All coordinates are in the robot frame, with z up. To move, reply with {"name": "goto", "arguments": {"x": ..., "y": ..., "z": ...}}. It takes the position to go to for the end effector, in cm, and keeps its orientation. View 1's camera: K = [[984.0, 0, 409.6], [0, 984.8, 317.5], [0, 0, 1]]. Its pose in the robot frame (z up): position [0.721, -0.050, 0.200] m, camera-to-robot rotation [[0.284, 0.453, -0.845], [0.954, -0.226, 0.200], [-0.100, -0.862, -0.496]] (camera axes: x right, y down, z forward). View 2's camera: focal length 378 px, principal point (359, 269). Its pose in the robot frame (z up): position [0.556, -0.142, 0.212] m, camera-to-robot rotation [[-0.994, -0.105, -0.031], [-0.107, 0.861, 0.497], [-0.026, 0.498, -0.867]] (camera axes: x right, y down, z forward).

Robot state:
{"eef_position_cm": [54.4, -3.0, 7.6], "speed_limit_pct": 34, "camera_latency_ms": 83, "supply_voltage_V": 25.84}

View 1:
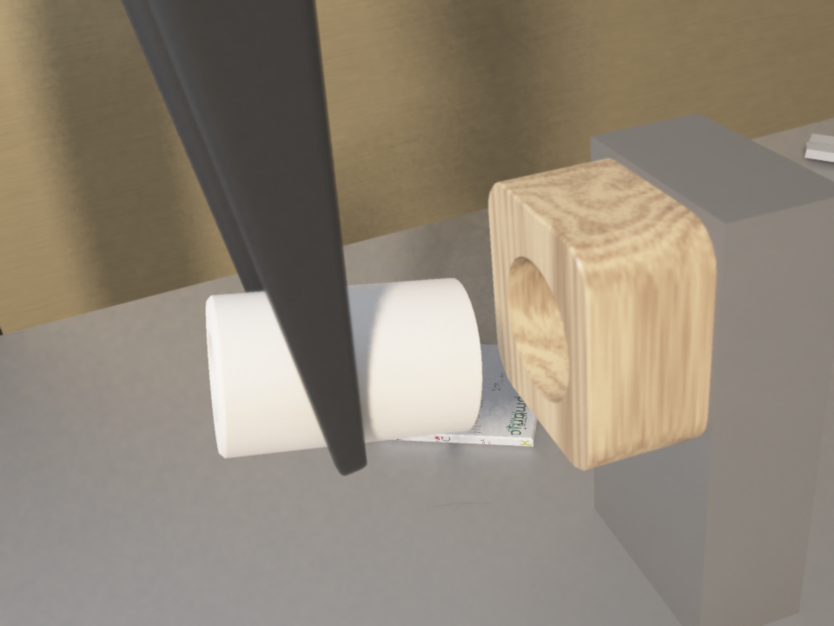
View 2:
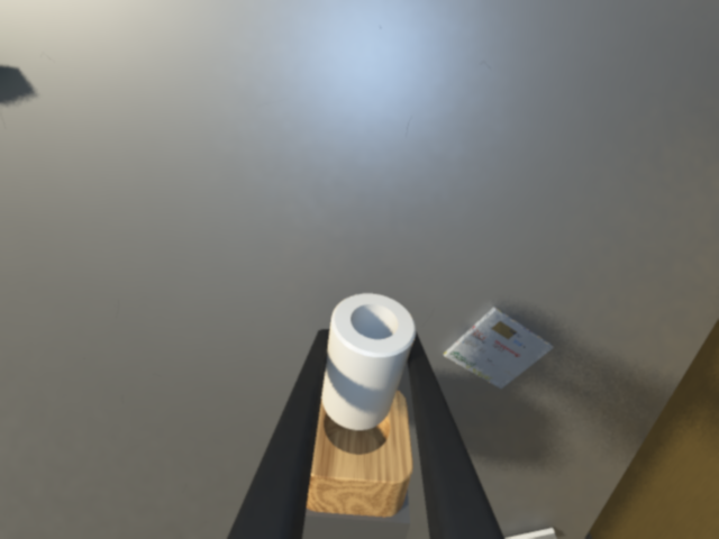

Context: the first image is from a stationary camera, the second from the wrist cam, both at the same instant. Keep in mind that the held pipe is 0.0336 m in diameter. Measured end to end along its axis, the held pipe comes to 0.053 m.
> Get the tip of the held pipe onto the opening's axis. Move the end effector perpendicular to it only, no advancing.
{"name": "goto", "arguments": {"x": 54.2, "y": -3.0, "z": 7.6}}
